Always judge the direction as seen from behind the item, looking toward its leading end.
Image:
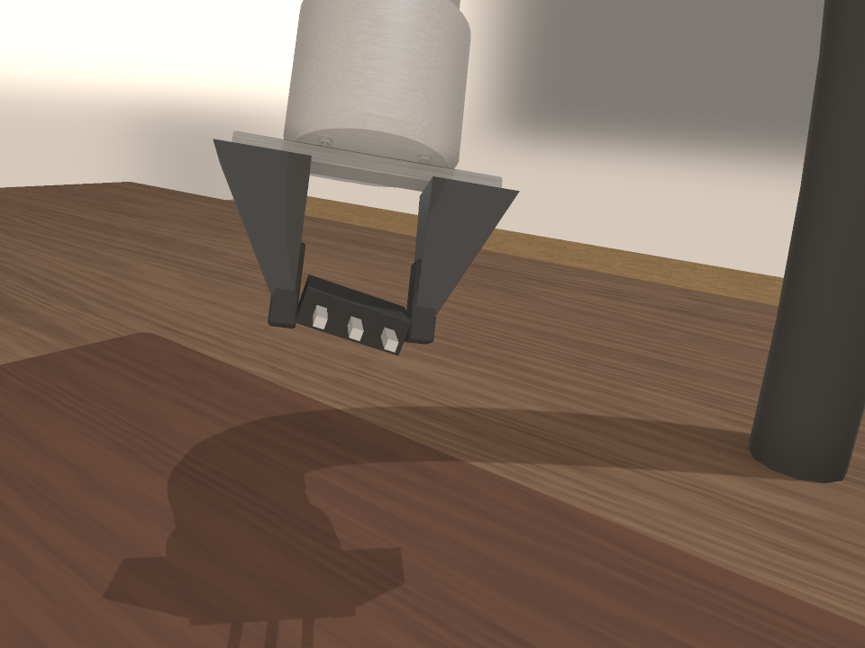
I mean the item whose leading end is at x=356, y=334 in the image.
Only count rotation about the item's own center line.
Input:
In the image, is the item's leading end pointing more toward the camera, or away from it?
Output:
Toward

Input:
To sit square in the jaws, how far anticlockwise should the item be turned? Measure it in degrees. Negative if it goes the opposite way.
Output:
-12

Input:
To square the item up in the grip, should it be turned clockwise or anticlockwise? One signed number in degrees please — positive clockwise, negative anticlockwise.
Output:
12
